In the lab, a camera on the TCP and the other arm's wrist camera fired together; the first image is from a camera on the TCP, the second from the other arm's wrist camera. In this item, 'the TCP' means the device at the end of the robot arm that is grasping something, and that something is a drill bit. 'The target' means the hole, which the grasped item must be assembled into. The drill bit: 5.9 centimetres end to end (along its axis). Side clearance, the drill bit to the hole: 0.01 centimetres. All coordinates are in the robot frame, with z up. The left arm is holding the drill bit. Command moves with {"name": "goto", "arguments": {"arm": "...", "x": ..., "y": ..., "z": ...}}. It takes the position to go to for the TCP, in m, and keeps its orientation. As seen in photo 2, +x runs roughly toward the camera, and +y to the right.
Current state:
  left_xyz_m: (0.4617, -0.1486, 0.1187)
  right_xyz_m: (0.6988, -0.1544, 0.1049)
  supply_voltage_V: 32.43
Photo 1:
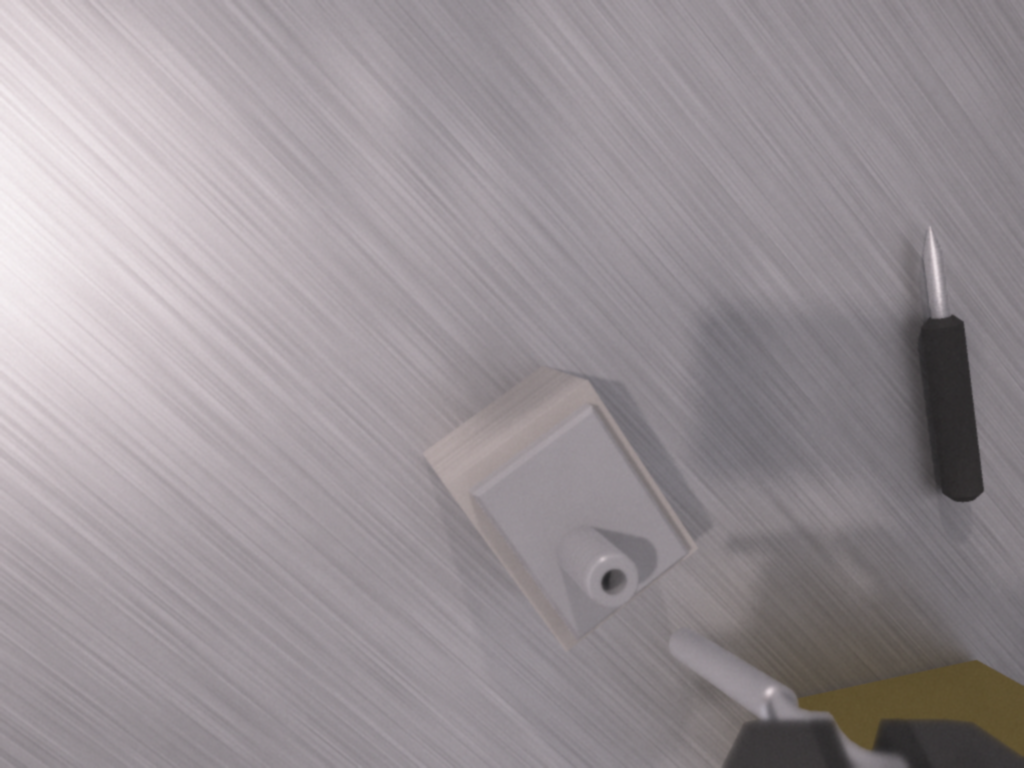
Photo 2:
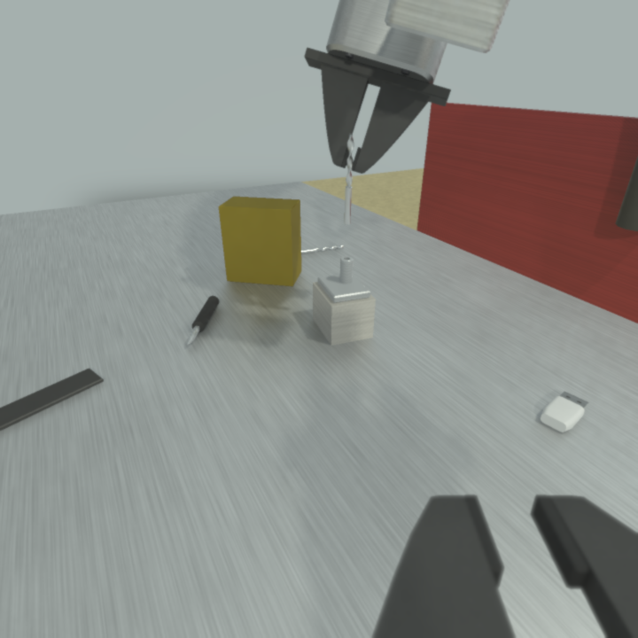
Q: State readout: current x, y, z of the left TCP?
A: (0.4617, -0.1486, 0.1187)
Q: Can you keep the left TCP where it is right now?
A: {"name": "goto", "arguments": {"arm": "left", "x": 0.4617, "y": -0.1486, "z": 0.1187}}
